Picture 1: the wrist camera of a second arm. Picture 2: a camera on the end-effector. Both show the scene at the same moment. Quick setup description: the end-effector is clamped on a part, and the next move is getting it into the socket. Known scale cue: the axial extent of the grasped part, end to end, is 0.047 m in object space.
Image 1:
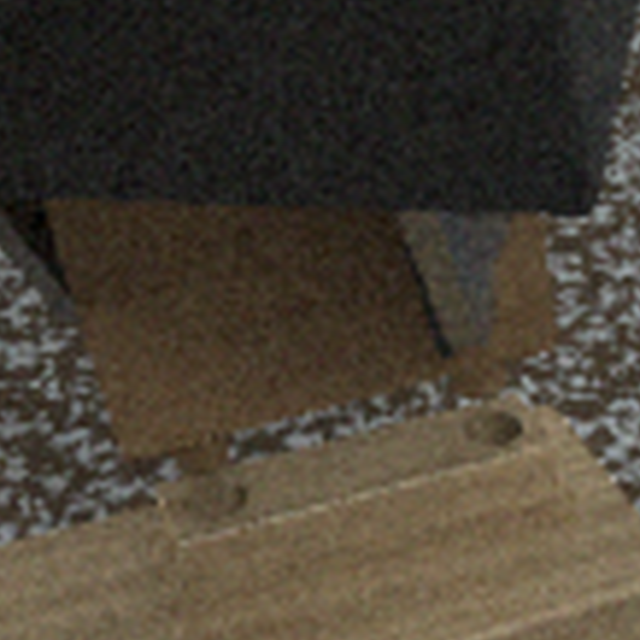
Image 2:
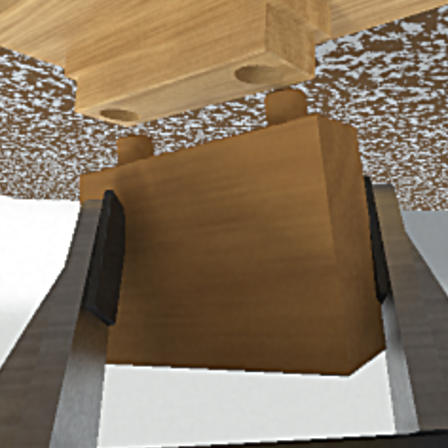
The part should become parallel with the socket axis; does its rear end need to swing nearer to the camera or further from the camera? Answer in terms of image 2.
Nearer

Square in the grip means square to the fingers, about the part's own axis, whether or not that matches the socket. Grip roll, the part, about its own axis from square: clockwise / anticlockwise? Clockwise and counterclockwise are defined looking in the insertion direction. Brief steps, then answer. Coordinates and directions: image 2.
Across its leading end, its midline runs from [123, 141] to [302, 88]
Square in the fingers, that would run from [85, 131] to [317, 104]
So it's rolled about 32° anticlockwise
=> Anticlockwise

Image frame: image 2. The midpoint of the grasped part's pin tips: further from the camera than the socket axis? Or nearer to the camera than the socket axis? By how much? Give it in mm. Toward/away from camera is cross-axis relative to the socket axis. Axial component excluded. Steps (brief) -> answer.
Image 2: leading end at [201, 117], socket at [181, 97]
Image 1: leading end at [344, 424], socket at [357, 462]
Let g be the gap along the axis, d the offset away from image 2's camera, and s the offset to the right in image 2
s ≈ 4.2 mm
In image 2 it looks 3.6 mm out along the axis: 0.95 g + 0.33 d - 0.01 s = 3.6
In image 1 it looks -1.4 mm across the axis (right is positive): 0.55 d - 0.84 s = -1.4
Solving: g = 2.5 mm, d = 3.9 mm
=> 3.9 mm further

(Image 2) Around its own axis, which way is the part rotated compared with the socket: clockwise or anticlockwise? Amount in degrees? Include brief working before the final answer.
Across its leading end, its midline runs from [123, 141] to [302, 88]
Matched to the socket, that would run from [131, 141] to [295, 86]
So it's rolled about 5° clockwise
=> 5° clockwise

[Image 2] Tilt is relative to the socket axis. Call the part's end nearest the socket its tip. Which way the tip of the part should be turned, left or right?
It should be turned to the right.
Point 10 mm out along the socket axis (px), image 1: [352, 402]
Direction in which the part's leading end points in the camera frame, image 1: [0.15, 0.85, 0.51]
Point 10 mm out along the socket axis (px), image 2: [177, 148]
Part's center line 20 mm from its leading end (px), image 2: [211, 216]
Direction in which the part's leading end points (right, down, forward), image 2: [-0.12, -0.99, 0.12]
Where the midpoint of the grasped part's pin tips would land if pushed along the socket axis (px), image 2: [202, 106]
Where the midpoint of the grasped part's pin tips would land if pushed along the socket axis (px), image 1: [345, 439]
